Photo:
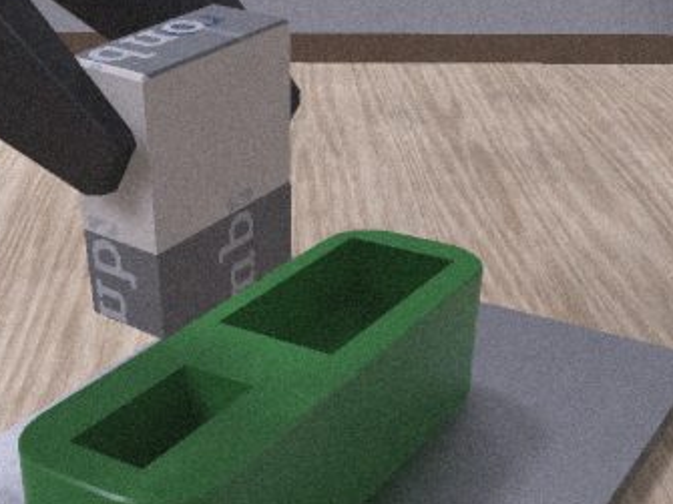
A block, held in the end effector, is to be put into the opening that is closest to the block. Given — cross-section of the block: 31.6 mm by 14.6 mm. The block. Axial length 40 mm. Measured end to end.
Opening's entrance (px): (165, 412)
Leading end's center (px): (196, 287)
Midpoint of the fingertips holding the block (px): (207, 146)
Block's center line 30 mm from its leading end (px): (184, 104)
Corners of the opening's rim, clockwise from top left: (68, 441), (185, 364), (255, 386), (142, 469)
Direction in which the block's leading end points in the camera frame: [0.02, 0.81, 0.58]
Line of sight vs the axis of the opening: 60°
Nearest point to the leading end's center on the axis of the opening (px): (159, 286)
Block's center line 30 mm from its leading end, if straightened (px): (190, 99)
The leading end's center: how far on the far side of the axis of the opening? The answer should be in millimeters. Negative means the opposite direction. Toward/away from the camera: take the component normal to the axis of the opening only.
-0.8
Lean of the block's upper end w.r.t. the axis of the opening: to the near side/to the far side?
Near side
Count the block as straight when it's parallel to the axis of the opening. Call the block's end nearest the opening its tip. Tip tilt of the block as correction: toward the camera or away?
As correction, the tip should be tilted 5° toward the camera.
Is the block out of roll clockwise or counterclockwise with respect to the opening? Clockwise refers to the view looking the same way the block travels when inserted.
Clockwise
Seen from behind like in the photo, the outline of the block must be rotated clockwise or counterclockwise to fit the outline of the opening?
counterclockwise
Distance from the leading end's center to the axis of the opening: 6.0 mm
